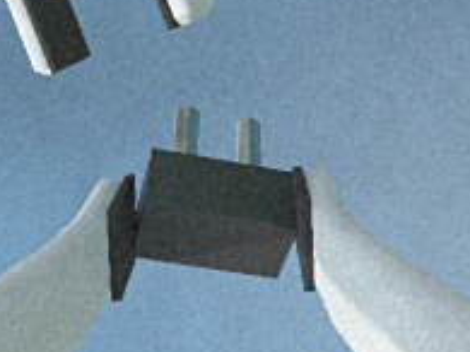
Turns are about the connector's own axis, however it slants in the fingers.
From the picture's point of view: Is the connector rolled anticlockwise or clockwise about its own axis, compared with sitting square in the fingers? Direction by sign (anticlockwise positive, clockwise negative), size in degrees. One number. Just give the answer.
-16
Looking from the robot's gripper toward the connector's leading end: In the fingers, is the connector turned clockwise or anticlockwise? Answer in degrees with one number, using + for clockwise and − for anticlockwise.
16
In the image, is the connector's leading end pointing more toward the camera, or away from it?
Away
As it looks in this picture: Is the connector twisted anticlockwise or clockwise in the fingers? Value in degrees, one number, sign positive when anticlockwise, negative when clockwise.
-16
